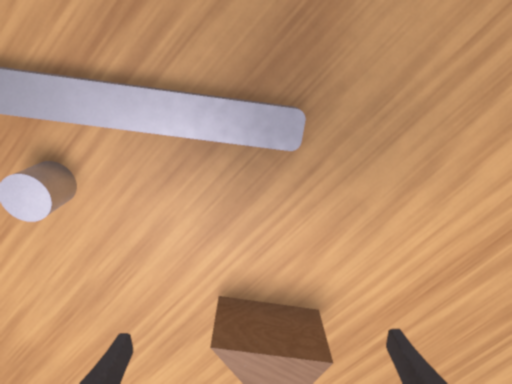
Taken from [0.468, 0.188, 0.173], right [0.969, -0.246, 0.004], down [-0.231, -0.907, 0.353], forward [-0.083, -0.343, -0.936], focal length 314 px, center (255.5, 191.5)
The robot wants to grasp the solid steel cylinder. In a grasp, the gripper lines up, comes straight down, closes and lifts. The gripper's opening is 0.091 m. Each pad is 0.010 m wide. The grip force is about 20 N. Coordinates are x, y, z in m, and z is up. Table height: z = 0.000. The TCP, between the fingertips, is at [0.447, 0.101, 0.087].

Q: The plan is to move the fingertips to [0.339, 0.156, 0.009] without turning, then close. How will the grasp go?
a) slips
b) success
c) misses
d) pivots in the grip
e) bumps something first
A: b
